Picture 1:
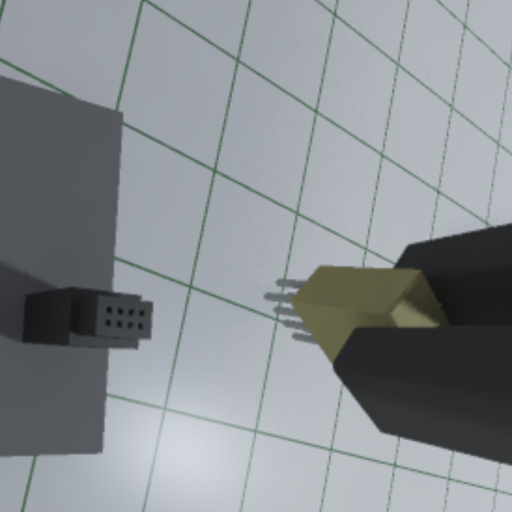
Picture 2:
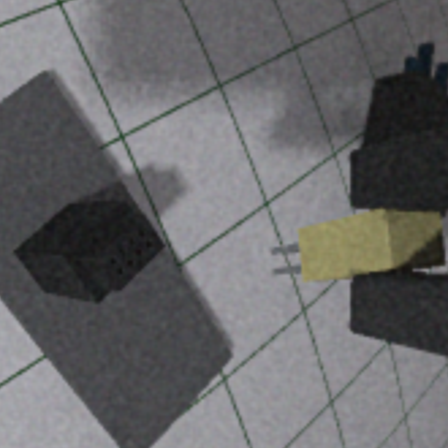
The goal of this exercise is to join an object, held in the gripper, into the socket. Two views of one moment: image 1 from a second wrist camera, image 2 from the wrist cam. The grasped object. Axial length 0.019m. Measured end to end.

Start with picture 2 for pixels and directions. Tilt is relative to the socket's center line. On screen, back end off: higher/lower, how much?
Higher, 9°
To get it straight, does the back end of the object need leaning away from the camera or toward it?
Away from the camera
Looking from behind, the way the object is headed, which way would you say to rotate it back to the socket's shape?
Counterclockwise.
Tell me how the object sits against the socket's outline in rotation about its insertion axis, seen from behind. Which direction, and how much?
Clockwise, 39 degrees
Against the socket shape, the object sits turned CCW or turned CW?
CW
